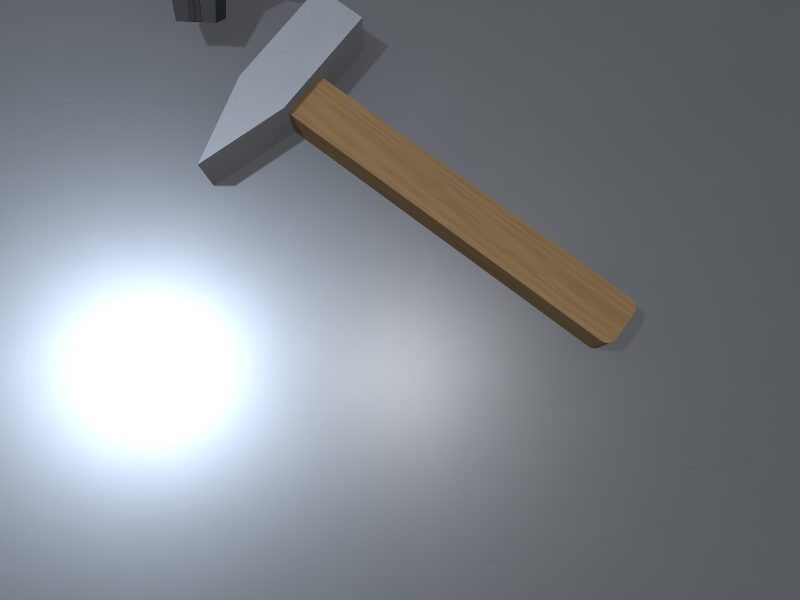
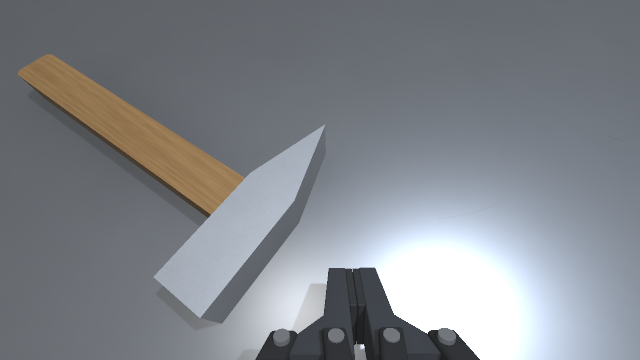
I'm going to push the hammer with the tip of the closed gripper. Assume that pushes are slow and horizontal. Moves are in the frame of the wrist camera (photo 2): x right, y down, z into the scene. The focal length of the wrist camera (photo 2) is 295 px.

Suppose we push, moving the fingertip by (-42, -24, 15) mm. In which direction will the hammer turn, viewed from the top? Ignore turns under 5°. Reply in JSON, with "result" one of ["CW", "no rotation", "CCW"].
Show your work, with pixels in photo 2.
The push goes from (351, 286) to (254, 221).
In photo 2, it goes mostly left.
The center of mass is at (237, 213).
The push's line passes through the center of mass.
Pushing left, through the center of mass, slides it with almost no turn.
Answer: {"result": "no rotation"}

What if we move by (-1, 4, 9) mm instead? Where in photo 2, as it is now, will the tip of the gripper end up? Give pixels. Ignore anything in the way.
(346, 289)

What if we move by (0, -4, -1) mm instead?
(351, 277)

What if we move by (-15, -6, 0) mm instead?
(313, 271)

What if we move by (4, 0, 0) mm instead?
(361, 286)
